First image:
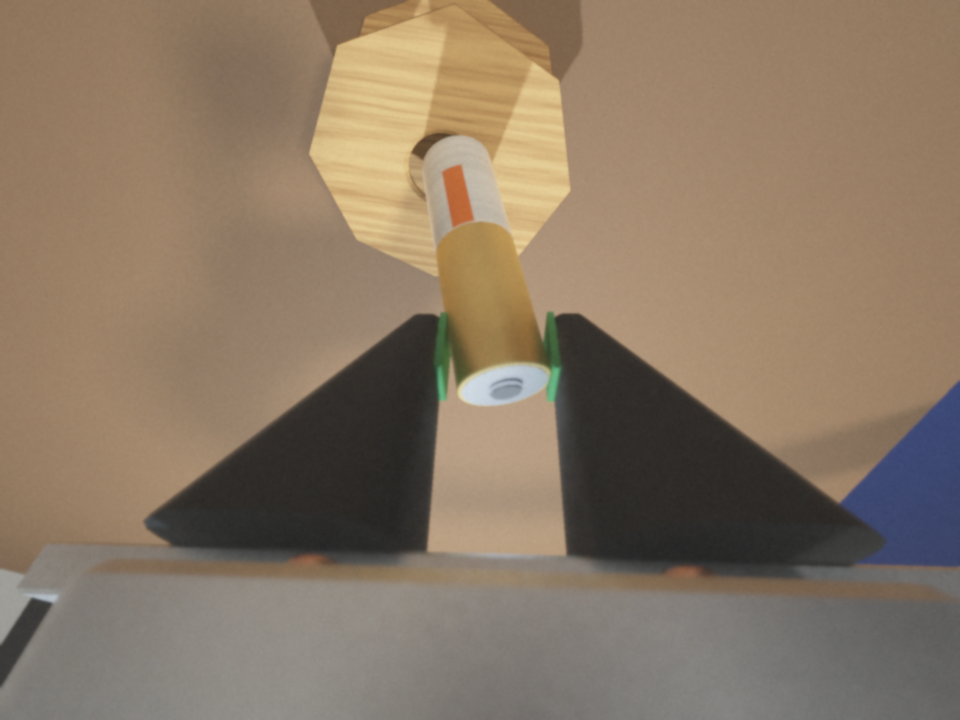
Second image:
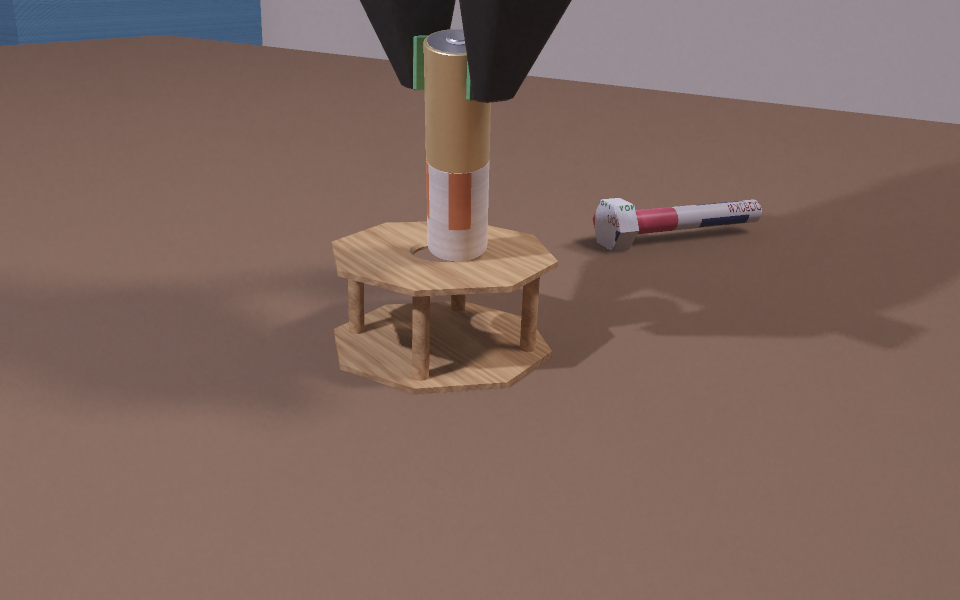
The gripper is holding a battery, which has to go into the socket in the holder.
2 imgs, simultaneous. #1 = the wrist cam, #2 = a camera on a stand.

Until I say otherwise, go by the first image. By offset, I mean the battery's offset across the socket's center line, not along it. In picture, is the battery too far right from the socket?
Yes

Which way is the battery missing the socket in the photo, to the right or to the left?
It's missing it to the right.

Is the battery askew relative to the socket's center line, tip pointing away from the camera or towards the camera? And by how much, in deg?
Towards, 9.1°

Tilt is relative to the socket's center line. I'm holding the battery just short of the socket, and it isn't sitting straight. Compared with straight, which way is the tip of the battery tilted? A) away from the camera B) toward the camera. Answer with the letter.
B

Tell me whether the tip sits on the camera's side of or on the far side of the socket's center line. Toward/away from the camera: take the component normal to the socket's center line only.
Camera's side

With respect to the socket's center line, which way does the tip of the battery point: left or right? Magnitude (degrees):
Left, 13.6°

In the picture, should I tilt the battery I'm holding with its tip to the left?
No
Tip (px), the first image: (456, 167)
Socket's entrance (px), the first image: (442, 170)
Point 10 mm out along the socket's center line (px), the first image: (439, 188)
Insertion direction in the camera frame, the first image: [0.04, -0.75, 0.66]
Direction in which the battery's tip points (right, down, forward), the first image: [-0.16, -0.86, 0.49]
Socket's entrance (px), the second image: (443, 251)
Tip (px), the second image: (457, 245)
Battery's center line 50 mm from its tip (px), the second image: (458, 93)
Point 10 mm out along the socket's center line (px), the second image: (444, 219)
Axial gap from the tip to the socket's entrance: 2.5 mm
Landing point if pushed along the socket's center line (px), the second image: (457, 253)
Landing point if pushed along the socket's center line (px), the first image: (457, 163)

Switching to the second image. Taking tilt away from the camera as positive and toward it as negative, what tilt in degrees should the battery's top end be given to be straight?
+16.2°

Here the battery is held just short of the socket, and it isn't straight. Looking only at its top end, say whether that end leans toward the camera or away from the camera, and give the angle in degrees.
Toward the camera, 16.2°
